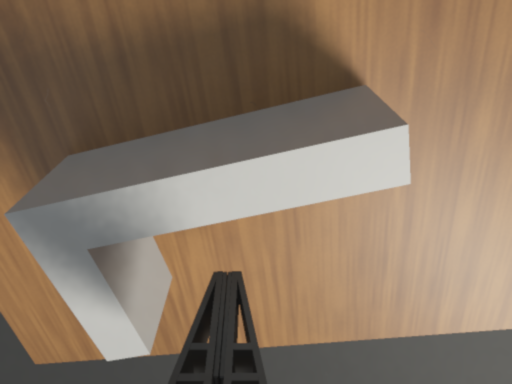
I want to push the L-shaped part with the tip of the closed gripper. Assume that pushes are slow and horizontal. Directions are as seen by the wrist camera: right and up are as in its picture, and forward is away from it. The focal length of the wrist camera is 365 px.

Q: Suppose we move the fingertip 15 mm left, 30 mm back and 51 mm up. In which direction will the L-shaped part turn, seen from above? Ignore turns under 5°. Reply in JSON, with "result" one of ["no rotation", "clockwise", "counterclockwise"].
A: {"result": "counterclockwise"}
